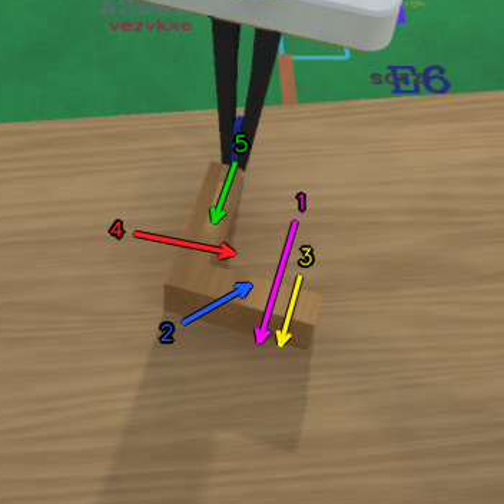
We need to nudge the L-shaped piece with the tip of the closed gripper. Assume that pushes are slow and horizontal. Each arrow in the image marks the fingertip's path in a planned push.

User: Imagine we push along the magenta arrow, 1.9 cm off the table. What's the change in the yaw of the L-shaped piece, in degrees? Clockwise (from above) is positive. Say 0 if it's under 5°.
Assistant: 29
